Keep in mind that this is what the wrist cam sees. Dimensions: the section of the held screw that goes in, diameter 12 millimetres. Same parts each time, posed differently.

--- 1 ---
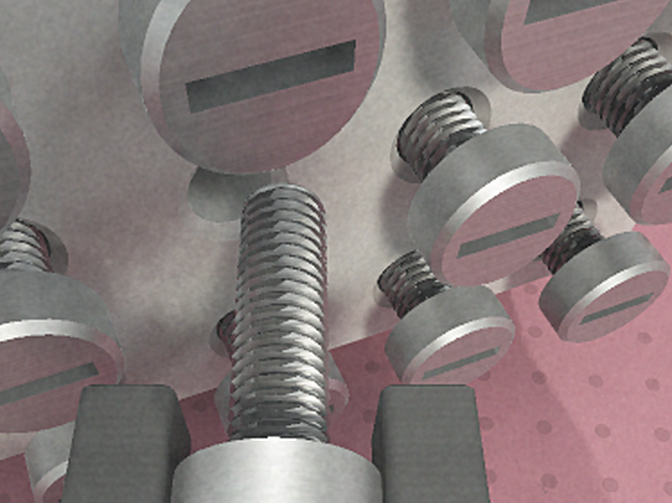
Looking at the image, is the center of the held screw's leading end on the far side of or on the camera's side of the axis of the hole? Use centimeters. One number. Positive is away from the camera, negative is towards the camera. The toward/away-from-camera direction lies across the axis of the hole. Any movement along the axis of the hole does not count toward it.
0.0
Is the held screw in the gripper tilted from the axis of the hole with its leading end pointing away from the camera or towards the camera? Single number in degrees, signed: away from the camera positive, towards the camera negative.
7.2
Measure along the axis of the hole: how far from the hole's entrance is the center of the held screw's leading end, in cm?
0.7 cm

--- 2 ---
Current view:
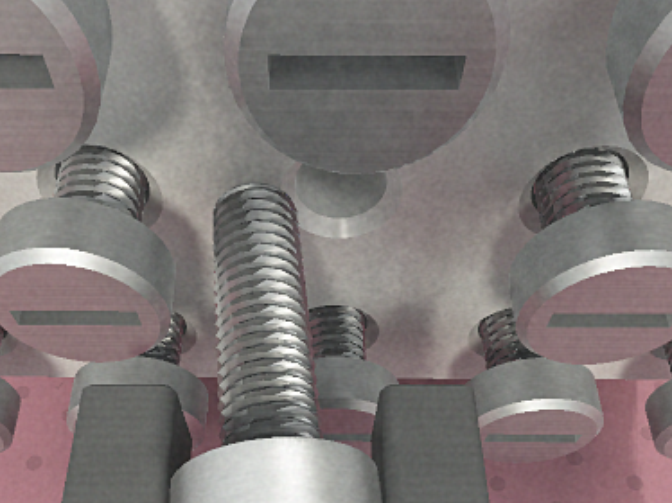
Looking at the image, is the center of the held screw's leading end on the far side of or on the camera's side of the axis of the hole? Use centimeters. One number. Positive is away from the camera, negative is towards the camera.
0.2
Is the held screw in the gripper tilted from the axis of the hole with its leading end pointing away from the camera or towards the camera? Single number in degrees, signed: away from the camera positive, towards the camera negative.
1.0
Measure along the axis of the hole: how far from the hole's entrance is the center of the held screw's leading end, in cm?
0.2 cm

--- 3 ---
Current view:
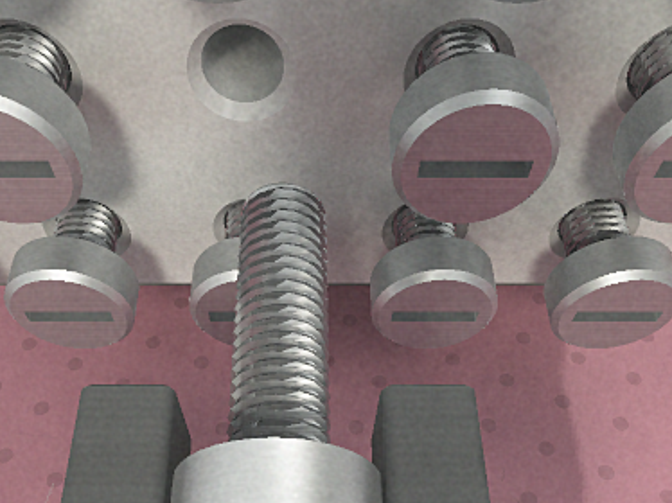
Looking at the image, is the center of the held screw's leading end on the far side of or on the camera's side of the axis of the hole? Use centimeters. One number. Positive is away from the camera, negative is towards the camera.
0.2
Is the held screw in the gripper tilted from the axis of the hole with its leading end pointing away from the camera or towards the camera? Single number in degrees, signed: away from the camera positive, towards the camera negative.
0.0
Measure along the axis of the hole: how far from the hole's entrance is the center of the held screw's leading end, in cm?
2.6 cm

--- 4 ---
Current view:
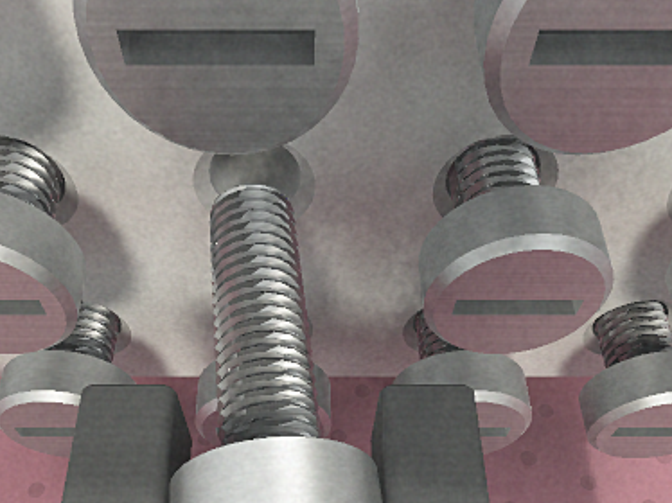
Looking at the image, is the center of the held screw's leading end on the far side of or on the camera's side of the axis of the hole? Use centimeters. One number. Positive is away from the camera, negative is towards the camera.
0.2
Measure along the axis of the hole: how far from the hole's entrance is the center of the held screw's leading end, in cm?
0.3 cm

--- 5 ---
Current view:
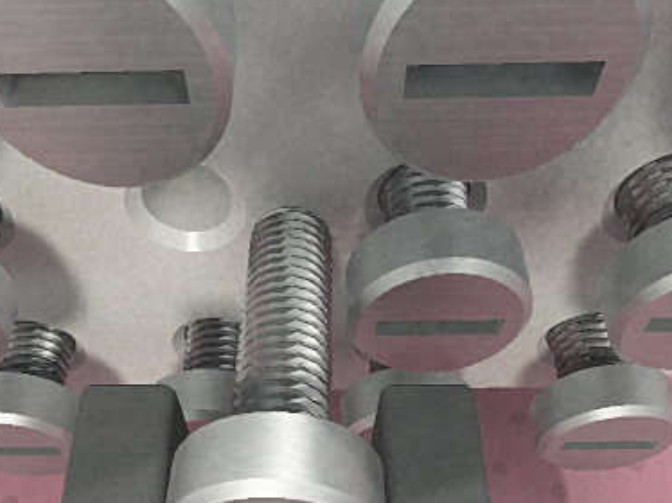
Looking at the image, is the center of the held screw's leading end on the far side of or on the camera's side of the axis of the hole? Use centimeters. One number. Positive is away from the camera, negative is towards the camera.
0.3
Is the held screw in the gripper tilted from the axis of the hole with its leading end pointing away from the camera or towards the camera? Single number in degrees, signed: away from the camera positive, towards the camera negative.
8.6
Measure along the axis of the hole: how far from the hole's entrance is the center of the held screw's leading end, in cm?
0.1 cm
